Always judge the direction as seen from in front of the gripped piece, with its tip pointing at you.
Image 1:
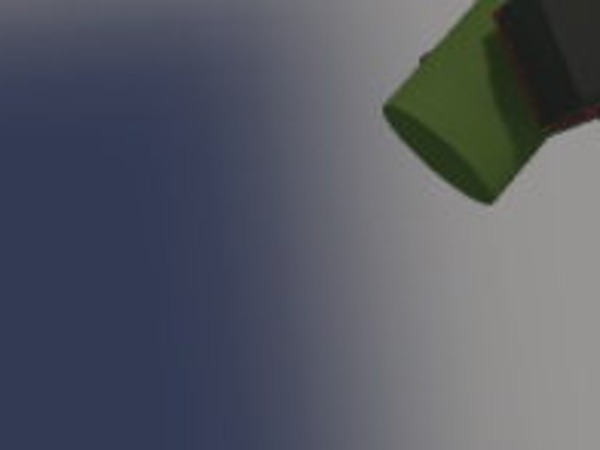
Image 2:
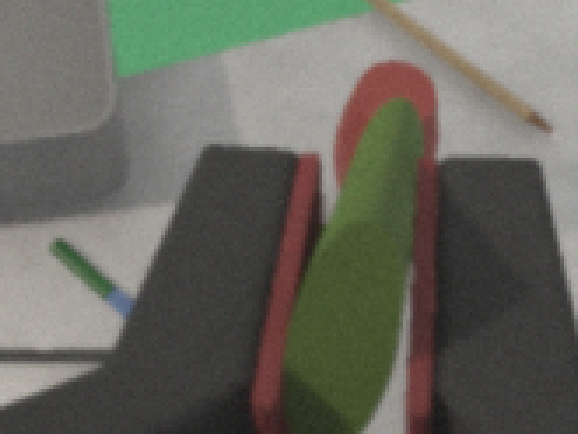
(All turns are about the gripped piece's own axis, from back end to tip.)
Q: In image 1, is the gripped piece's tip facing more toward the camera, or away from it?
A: toward
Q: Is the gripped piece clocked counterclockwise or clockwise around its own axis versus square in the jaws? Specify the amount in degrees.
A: 11° counterclockwise
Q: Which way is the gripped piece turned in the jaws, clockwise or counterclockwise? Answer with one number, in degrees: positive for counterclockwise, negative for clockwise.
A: 11
